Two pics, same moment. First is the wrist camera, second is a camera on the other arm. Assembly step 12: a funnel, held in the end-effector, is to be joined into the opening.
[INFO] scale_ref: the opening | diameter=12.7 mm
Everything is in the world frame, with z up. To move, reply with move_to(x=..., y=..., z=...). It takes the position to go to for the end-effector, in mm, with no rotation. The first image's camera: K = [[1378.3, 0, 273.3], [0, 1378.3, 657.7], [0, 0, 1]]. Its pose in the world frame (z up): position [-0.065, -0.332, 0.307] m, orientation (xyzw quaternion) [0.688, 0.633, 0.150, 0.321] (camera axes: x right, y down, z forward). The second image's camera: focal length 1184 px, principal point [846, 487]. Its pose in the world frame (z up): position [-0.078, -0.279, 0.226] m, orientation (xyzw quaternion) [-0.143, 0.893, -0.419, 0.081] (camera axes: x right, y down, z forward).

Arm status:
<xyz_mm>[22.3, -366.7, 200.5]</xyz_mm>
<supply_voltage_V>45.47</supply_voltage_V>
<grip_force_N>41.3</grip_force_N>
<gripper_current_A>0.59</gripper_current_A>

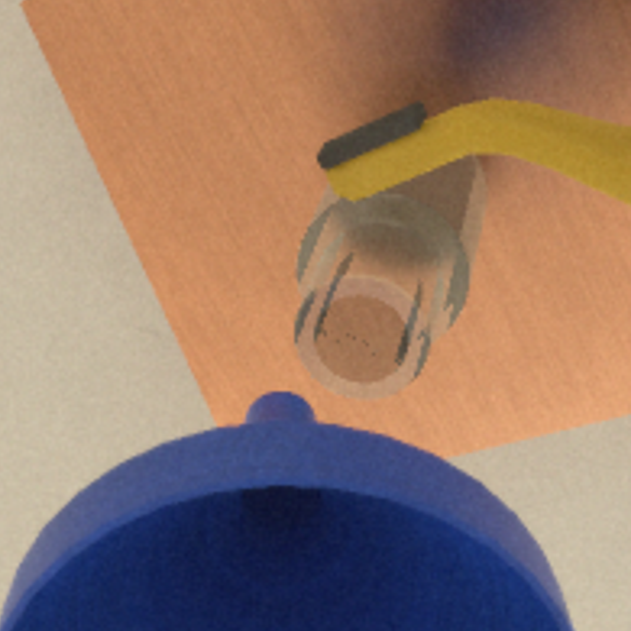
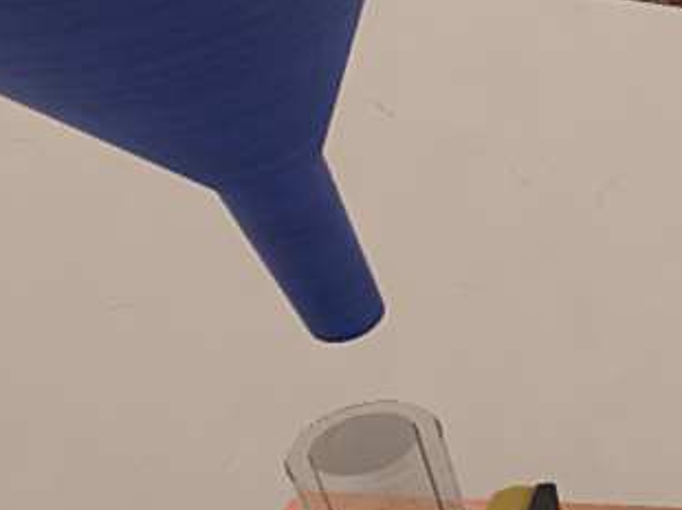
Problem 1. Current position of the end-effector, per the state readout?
[22.3, -366.7, 200.5]

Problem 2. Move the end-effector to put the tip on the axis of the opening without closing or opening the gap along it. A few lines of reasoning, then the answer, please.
Now at [22.3, -366.7, 200.5]
Move by [-5.8, 9.7, 0.0]
x: 22.3 - 5.8 = 16.5
y: -366.7 + 9.7 = -357.0
z: 200.5 + 0.0 = 200.5
Answer: move_to(x=16.5, y=-357.0, z=200.5)
